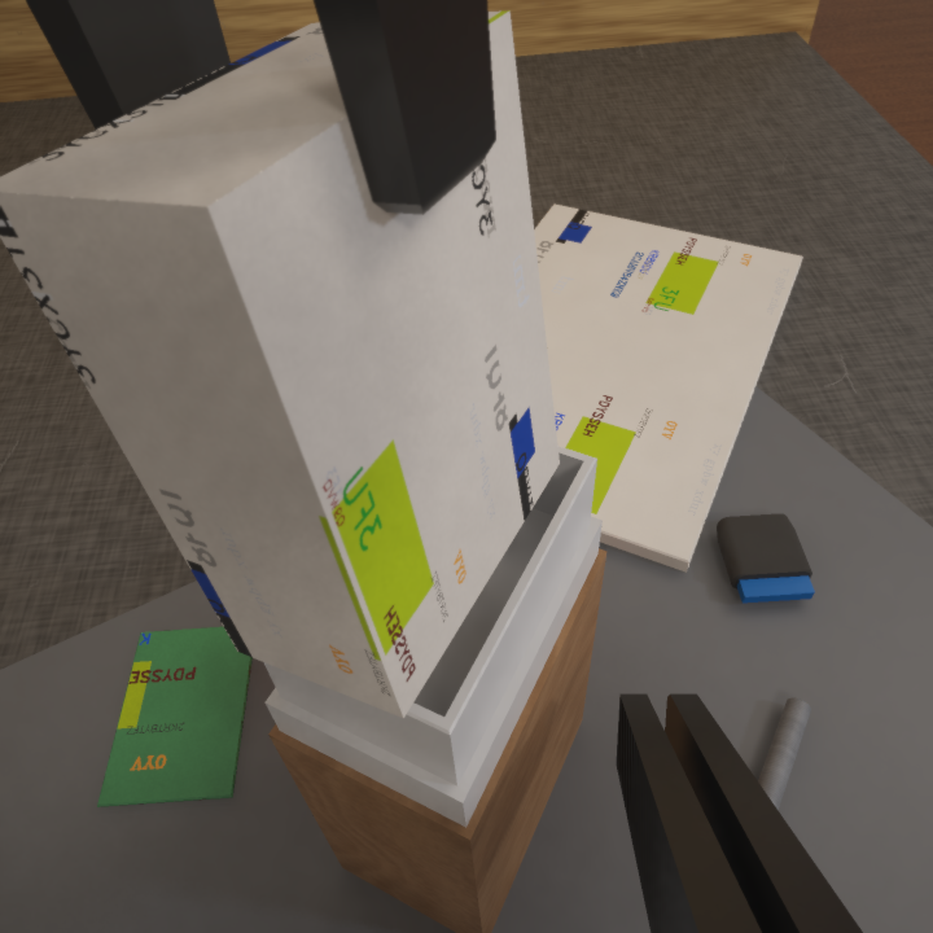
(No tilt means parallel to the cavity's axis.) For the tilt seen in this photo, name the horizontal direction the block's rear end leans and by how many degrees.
Left, 5°

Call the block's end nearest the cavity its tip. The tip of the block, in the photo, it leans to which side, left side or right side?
right

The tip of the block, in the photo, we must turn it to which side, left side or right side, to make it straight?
left

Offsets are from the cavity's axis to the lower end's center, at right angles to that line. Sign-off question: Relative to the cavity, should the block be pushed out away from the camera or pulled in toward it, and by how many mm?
Out away from the camera, 7 mm

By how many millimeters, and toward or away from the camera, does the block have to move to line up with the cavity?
7 mm away from the camera.

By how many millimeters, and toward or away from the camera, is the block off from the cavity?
7 mm toward the camera.

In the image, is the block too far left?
Yes

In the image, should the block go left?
No

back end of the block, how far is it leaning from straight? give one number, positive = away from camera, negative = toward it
+8°
